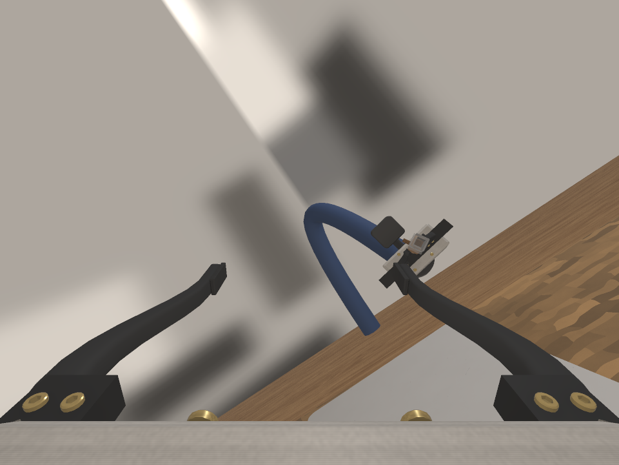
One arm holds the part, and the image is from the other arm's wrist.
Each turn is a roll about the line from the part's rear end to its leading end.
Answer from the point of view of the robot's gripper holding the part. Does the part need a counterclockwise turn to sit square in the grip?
Yes
